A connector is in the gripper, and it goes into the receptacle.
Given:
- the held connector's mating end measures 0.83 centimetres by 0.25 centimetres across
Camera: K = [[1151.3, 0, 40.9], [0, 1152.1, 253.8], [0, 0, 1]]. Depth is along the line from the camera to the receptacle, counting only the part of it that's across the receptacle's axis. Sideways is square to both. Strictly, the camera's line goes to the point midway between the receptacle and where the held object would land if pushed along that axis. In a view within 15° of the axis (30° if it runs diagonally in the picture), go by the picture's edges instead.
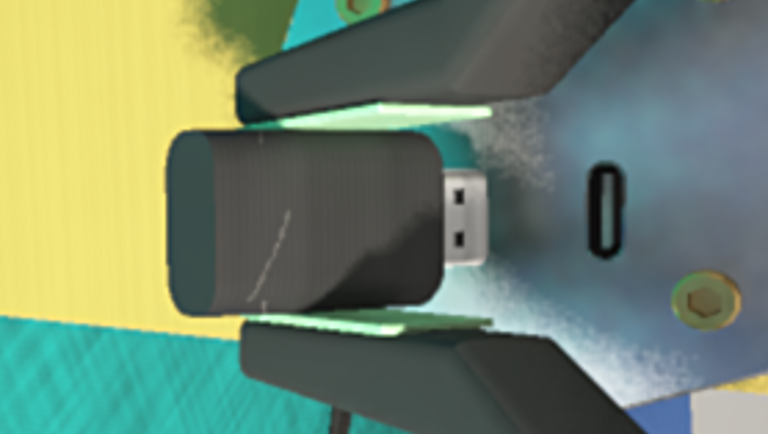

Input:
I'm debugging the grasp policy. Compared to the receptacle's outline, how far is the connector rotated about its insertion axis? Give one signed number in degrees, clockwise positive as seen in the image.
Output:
-5°
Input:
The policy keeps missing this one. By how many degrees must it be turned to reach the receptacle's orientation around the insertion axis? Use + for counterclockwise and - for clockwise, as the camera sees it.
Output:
-5°
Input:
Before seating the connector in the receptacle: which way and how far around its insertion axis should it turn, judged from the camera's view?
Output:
clockwise 5°
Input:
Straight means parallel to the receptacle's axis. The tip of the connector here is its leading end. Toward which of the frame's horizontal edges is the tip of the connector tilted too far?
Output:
Toward the bottom edge
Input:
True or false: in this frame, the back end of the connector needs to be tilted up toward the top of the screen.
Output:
False
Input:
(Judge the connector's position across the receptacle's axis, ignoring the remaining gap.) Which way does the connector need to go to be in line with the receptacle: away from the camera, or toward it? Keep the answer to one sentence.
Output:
It needs to go toward the camera.
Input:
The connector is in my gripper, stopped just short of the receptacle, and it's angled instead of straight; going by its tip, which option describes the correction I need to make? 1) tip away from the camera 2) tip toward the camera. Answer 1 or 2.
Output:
1
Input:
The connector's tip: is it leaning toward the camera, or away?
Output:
toward
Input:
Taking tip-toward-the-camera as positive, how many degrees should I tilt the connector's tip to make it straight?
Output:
-25 degrees
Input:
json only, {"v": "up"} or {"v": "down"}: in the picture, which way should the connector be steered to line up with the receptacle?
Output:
{"v": "down"}
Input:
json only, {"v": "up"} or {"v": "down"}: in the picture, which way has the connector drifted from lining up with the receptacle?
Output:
{"v": "up"}
